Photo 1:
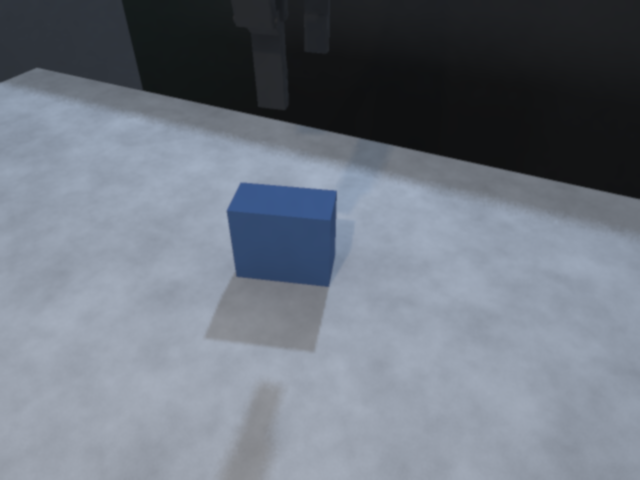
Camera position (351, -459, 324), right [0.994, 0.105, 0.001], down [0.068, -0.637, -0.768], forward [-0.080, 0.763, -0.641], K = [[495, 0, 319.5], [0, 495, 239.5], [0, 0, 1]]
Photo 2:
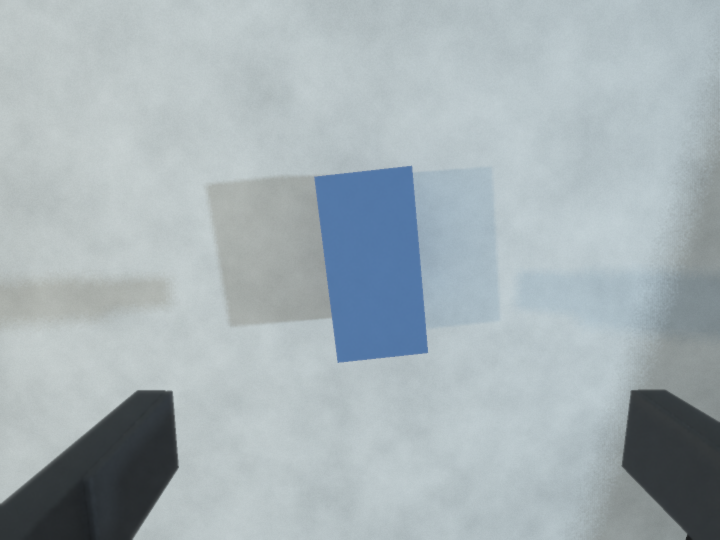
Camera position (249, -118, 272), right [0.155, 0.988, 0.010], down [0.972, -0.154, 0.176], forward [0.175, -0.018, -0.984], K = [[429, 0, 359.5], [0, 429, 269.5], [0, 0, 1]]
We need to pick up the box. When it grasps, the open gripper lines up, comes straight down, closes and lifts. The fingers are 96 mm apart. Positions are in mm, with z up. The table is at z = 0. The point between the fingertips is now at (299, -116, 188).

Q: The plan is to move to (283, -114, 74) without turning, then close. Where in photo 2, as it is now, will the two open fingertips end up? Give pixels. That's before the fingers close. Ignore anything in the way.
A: (273, 266) and (478, 266)

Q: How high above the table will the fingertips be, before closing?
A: 74 mm

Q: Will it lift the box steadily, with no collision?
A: Yes.
